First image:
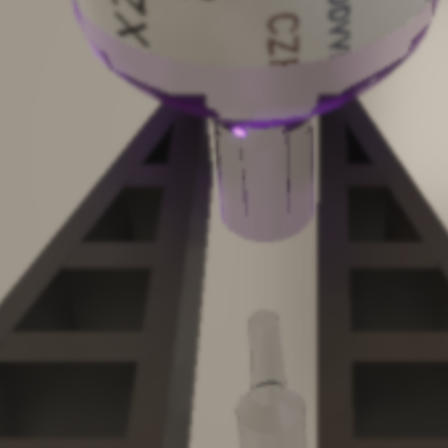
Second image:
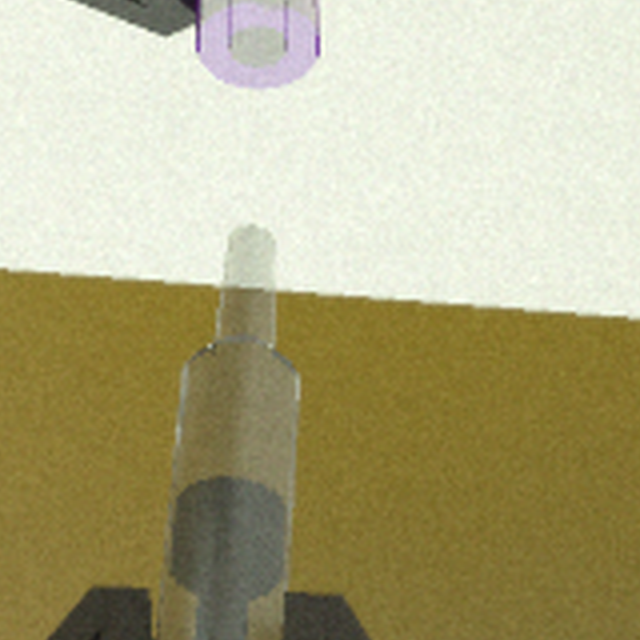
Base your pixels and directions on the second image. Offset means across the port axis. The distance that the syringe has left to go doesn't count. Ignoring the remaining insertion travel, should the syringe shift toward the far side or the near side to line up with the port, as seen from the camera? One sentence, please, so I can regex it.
It should shift toward the near side.
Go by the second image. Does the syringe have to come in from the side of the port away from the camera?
Yes
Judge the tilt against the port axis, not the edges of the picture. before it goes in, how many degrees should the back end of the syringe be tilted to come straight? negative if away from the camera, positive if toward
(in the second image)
-10°
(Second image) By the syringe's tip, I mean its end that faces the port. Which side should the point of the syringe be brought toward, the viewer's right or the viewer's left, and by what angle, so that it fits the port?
The viewer's left, 4°
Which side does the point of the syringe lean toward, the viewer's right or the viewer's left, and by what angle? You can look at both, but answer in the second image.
The viewer's right, 4°
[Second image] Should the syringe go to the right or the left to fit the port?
It should go to the right.
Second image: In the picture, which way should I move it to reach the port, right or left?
right
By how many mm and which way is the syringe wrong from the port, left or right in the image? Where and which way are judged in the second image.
0.9 mm left
